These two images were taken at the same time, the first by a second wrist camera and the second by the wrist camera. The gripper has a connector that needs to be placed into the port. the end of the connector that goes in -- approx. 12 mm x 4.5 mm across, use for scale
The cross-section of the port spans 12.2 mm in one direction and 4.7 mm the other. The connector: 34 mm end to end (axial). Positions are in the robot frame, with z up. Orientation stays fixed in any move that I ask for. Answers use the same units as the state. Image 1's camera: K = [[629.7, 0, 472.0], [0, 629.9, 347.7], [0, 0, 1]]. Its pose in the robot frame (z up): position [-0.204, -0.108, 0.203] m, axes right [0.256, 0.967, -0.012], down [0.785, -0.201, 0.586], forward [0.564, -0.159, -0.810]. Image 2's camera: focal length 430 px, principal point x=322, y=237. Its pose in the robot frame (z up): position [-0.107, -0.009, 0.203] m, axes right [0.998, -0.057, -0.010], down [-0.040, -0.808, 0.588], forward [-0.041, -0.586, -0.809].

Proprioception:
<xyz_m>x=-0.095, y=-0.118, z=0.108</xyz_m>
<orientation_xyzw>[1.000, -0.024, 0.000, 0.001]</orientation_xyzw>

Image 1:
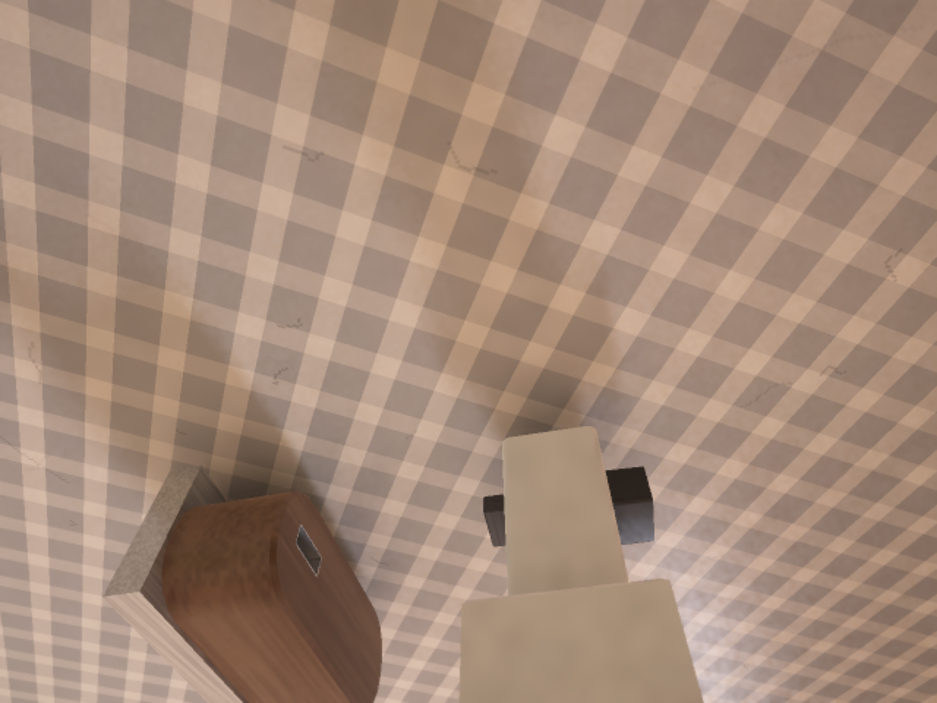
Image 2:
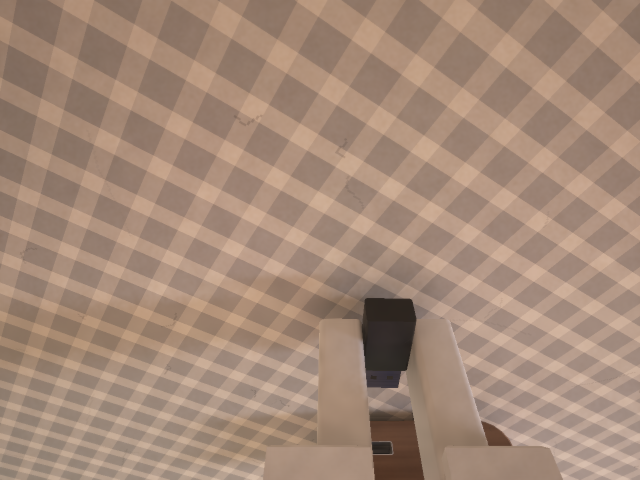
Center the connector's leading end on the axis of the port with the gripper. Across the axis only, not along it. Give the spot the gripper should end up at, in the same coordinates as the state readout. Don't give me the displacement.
x=-0.094, y=-0.118, z=0.108
